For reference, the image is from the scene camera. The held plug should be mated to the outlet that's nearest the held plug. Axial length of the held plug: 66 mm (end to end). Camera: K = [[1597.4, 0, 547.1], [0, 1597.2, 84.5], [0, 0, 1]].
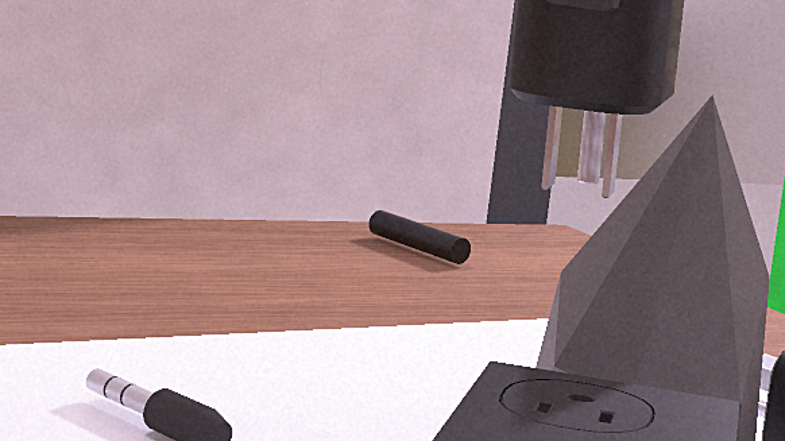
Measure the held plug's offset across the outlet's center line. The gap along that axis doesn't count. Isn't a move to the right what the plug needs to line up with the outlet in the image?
Yes
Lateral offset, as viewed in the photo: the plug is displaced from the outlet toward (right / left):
Left
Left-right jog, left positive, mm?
-4.9 mm
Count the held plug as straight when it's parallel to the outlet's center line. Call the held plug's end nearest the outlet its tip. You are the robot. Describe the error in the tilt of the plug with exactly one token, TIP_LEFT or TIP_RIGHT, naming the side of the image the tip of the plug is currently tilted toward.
TIP_RIGHT
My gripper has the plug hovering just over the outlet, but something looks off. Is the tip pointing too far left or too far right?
Too far right.
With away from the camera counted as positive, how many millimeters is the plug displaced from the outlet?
12.4 mm
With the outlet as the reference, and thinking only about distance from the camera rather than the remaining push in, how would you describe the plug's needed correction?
Closer to the camera
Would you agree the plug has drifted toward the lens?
No
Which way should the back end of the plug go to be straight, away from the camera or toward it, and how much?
Away from the camera, 3 degrees.
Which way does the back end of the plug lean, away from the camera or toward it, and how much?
Toward the camera, 3 degrees.
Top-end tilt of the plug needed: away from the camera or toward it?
The top end needs tilting 3° away from the camera.
